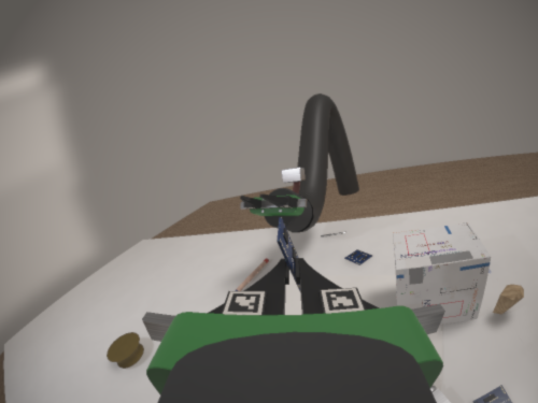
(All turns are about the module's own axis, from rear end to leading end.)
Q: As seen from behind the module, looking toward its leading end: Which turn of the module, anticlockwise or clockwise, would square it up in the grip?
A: Clockwise
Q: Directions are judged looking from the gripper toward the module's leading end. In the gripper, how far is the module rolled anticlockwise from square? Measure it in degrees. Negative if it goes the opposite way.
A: 20
